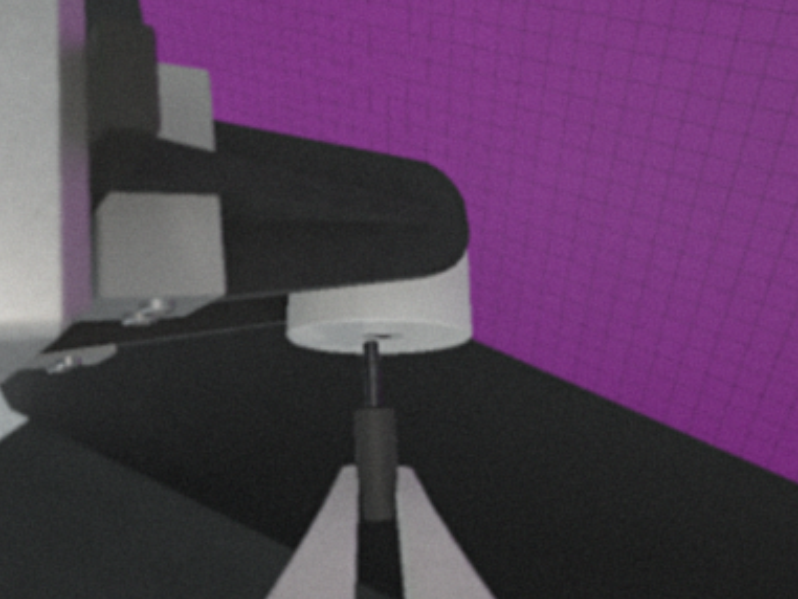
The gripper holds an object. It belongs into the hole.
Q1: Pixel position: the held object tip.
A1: (370, 341)
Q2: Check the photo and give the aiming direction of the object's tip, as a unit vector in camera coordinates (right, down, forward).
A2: [-0.06, -0.94, 0.35]
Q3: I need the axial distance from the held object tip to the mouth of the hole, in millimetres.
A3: 1.5
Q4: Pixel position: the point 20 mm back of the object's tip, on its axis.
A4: (375, 440)
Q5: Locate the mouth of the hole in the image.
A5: (383, 336)
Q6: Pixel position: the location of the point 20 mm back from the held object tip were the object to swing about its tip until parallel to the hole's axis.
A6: (370, 440)
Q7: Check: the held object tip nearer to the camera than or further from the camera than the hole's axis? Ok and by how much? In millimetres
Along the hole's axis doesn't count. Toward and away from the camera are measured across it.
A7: Hard to tell from this view: probably between 8.0 mm nearer and 3.0 mm further. A closer look or another angle would help.
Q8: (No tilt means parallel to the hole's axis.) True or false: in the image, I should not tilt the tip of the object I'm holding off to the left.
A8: True
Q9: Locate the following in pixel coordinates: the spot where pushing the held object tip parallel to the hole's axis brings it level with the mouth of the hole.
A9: (370, 334)
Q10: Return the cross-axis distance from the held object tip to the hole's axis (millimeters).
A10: 3.7
